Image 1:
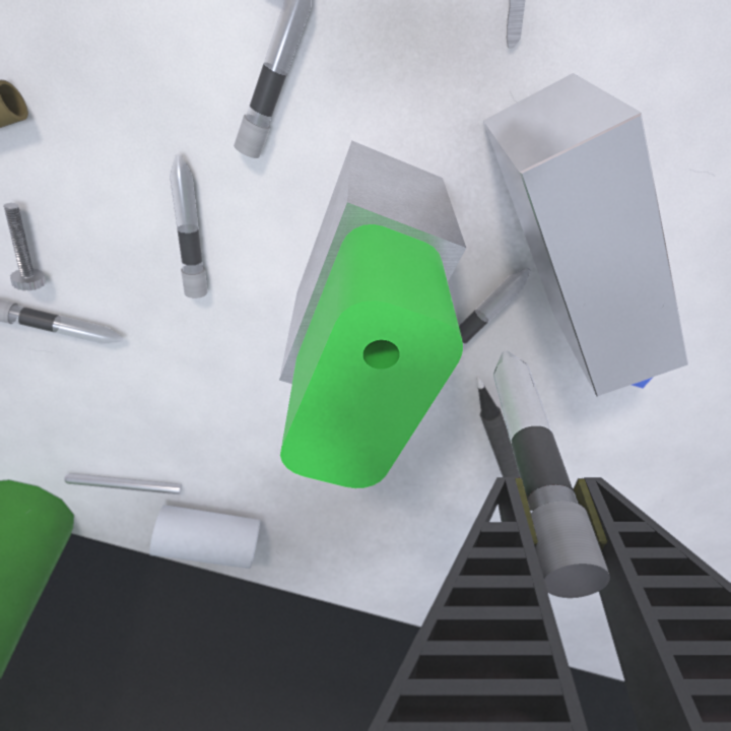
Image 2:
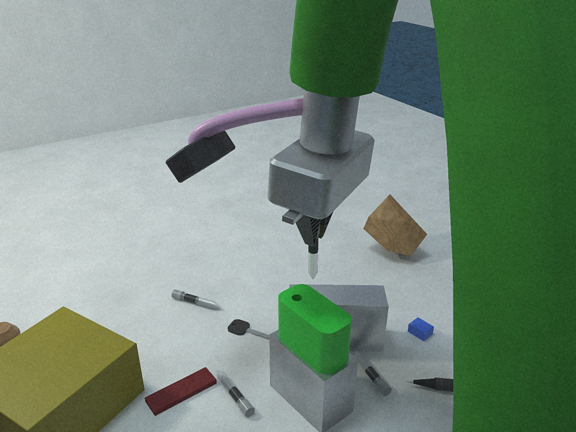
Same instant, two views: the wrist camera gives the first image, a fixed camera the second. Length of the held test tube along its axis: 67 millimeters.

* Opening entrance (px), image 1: (381, 354)
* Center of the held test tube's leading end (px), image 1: (505, 354)
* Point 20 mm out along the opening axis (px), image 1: (383, 403)
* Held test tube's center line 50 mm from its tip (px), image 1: (551, 503)
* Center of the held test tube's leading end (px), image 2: (312, 278)
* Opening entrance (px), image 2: (297, 297)
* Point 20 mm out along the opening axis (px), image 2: (297, 280)
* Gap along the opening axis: 0.2 mm
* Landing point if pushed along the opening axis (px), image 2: (312, 278)
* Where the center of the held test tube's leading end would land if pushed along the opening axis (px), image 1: (505, 353)
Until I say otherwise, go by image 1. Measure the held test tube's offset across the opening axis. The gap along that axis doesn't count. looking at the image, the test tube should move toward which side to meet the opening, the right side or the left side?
the left side
